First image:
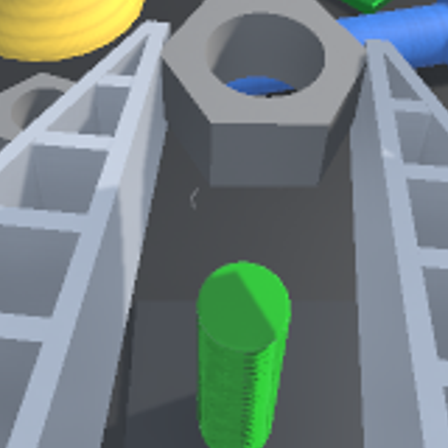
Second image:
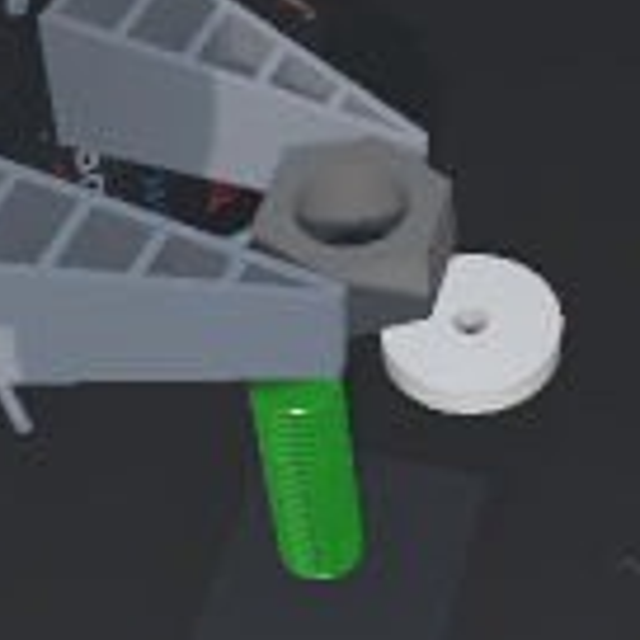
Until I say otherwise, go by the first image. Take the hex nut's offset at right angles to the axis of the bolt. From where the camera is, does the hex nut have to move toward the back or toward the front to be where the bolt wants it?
front
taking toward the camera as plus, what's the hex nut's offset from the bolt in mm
-14.0 mm
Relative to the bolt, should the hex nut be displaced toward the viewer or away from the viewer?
Toward the viewer
